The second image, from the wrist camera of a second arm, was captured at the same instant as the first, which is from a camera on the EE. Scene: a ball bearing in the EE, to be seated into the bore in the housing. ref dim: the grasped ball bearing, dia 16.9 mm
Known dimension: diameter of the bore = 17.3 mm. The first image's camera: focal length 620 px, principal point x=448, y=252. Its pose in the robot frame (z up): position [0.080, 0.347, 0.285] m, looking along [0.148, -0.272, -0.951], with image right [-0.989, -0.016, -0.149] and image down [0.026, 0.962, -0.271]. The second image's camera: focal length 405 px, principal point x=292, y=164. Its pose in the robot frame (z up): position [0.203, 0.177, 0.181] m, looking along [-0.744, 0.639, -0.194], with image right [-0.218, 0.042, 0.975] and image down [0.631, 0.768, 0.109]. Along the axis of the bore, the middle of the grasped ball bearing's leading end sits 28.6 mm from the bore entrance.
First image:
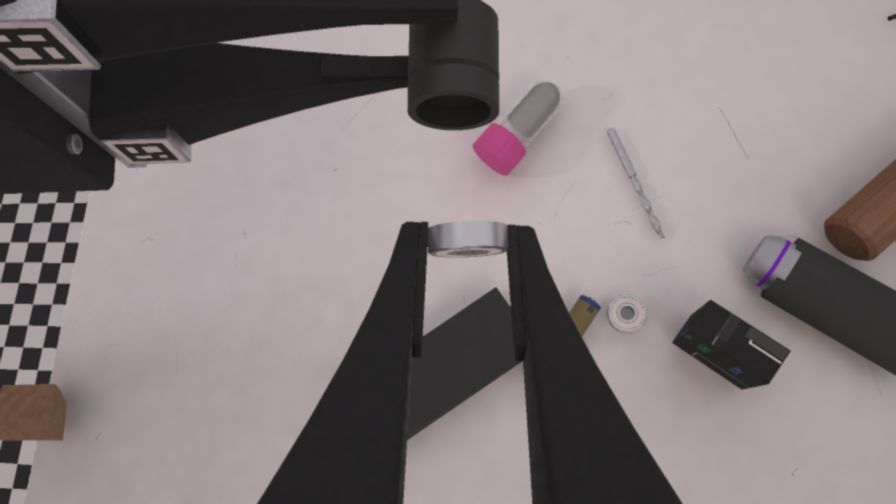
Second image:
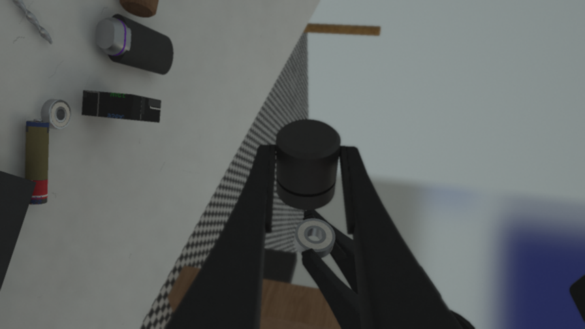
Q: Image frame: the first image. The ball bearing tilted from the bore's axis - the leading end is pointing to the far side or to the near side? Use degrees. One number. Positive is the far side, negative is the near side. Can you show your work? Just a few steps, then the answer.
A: If it were straight, the ball bearing would be seen about 76° from end-on
It's seen about 81° from end-on
Its rear end leans 81 - 76 = 5° to the far side, so its leading end points to the near side
So: -5
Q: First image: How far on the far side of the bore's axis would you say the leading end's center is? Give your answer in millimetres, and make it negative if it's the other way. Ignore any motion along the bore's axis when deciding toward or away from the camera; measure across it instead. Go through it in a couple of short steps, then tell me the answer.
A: The first image: leading end at x=467, y=228, bore at x=453, y=112
The second image: leading end at x=315, y=234, bore at x=305, y=188
Let g be the gap along the axis, d the offset away from the first image's camera, and s the offset to the right in the first image
s ≈ 3.1 mm
In the first image it looks 23.8 mm out along the axis: 0.91 g + 0.42 d = 23.8
In the second image it looks 5.0 mm across the axis (right is positive): -1.0 d + 0.02 s = 5.0
Solving: g = 28.4 mm, d = -4.9 mm
So: -4.9
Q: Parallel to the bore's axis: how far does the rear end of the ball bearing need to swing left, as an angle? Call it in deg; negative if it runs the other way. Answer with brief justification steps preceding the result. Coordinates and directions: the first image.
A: Leading end at x=467, y=228
10 mm back along its center line: x=469, y=275
If it were straight, that would be at x=467, y=274
The difference has a component of 2.2 px right
At about 4.81 px/mm, that's 2.2 / 4.81 = 0.5 mm
Its rear end leans asin(0.5 / 10) = 3° that way, so its leading end points left
So: +3
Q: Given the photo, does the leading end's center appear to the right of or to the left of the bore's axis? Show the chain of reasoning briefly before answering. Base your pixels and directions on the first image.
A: Leading end at x=467, y=228, bore at x=453, y=112
Gap along the axis ≈ 28.6 mm
Pushed straight in, it lands at x=467, y=102
Its miss has a component of 13.8 px right
Scale that way ≈ 4.45 px/mm
Offset = 13.8 / 4.45 = 3.1 mm
So: right
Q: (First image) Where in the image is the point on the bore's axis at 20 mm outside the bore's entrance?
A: x=453, y=195
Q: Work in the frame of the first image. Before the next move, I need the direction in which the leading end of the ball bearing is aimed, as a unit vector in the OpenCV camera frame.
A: [-0.04, -0.99, 0.13]
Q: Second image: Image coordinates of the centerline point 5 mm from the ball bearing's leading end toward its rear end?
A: x=313, y=241
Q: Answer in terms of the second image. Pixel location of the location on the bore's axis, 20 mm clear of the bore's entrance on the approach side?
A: x=303, y=225
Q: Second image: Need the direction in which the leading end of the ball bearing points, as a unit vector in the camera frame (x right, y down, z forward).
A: [0.10, -0.72, -0.69]
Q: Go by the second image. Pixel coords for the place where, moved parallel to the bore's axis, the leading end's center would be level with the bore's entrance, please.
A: x=319, y=183
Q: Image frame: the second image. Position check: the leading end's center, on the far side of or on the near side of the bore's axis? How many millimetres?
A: 3.1 mm to the far side
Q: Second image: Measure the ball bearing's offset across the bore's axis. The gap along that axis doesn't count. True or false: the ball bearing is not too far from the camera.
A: False
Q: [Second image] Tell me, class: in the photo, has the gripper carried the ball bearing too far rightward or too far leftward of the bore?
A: It has carried it too far rightward.
